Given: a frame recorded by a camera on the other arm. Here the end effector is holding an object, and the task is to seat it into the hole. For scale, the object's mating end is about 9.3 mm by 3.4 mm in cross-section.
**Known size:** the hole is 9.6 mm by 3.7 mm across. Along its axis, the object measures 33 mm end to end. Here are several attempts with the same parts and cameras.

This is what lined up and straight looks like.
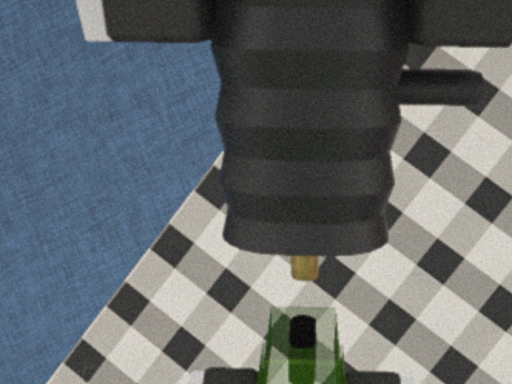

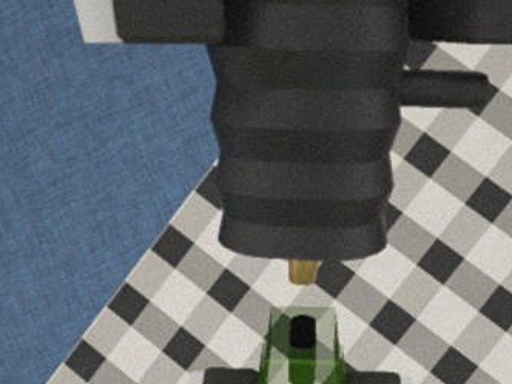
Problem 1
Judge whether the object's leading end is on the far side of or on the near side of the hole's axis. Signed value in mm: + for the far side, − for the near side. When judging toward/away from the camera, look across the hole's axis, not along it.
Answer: -1.6
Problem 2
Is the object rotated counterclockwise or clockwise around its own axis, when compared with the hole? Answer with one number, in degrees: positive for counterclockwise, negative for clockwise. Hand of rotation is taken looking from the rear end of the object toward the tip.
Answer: -3
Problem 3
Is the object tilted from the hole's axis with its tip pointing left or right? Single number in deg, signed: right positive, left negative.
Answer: 0
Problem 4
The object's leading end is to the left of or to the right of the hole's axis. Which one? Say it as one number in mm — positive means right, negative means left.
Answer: -0.1
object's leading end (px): (303, 270)
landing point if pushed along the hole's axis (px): (302, 336)
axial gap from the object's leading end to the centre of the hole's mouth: 9.4 mm

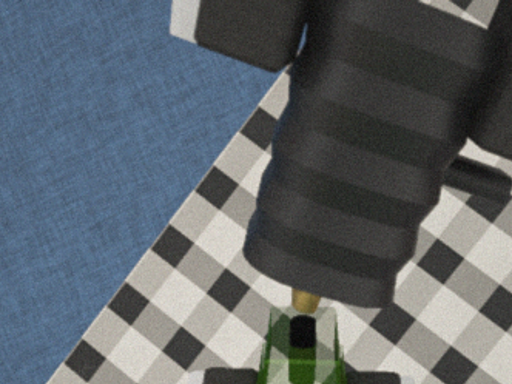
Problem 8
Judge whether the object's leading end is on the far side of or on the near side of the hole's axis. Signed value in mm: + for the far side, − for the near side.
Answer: 0.0
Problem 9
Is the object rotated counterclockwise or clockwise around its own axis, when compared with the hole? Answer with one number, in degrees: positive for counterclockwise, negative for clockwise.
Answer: 1
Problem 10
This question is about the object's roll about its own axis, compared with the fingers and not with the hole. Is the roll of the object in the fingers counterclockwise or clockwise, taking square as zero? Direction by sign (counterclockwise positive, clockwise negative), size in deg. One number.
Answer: 4
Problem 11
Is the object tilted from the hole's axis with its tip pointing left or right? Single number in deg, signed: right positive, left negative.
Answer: -17
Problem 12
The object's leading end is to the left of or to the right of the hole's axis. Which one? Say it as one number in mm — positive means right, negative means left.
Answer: -0.1
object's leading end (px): (303, 297)
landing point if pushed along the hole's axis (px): (302, 330)
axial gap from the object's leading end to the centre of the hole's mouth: 5.0 mm

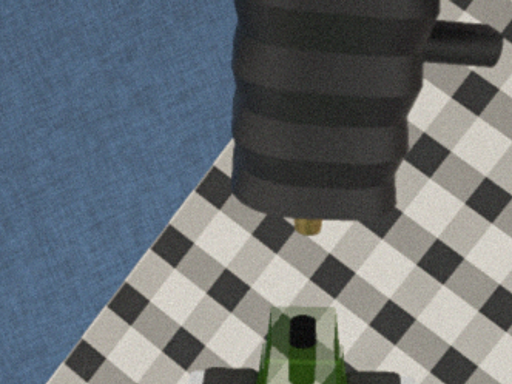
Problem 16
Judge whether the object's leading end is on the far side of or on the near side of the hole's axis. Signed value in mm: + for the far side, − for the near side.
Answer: 3.6
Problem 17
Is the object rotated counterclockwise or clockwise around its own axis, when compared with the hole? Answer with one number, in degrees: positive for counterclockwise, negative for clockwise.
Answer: 6
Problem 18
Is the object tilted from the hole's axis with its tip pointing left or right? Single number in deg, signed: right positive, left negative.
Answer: -4
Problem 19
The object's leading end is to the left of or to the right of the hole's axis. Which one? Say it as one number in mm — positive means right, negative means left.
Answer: 0.0
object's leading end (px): (305, 218)
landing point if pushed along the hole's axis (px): (303, 318)
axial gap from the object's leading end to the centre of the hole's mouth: 14.4 mm

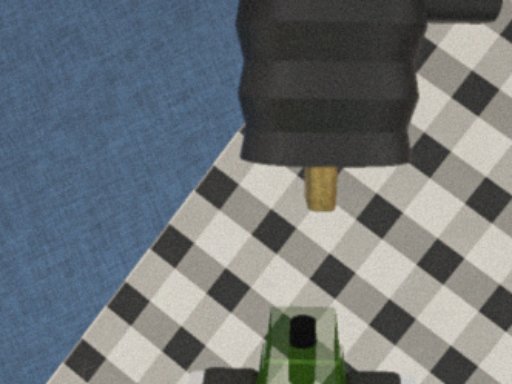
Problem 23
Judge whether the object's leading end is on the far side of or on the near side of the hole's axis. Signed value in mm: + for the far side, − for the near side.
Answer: 2.3
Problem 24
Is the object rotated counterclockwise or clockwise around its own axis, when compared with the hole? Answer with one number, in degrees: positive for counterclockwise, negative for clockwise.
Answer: 4
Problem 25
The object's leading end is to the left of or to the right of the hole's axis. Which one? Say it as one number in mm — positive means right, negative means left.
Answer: 1.6
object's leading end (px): (319, 203)
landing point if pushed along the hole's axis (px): (314, 323)
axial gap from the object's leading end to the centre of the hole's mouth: 16.6 mm
